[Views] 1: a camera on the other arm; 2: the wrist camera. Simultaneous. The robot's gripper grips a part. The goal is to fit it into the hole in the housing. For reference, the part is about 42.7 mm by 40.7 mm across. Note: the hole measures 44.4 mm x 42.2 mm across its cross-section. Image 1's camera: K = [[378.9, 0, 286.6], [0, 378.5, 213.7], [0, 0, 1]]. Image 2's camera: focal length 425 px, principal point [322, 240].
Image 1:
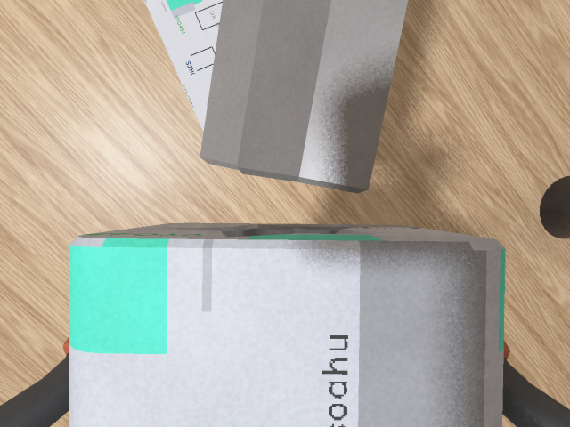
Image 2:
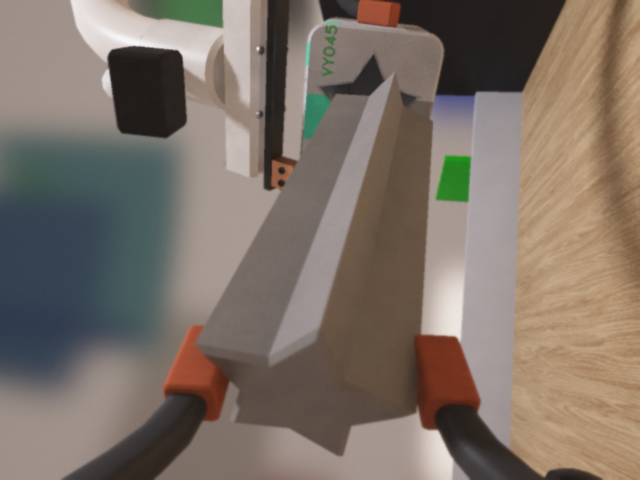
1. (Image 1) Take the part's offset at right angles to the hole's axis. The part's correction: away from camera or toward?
Toward the camera.
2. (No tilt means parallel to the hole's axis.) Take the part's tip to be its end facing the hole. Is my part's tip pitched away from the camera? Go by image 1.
Yes.
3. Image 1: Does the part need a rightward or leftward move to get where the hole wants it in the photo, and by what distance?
Leftward, 2 mm
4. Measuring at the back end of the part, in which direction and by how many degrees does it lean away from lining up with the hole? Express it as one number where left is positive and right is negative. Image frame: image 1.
-9.6°
